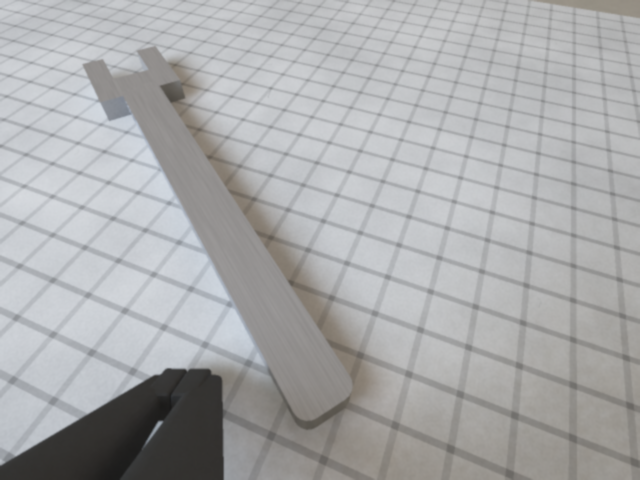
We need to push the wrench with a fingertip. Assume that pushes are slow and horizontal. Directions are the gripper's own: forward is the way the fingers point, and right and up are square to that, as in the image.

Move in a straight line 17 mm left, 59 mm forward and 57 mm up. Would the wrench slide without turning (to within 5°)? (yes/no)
no

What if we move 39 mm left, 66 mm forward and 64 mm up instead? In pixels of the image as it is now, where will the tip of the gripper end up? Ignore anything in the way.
(142, 165)
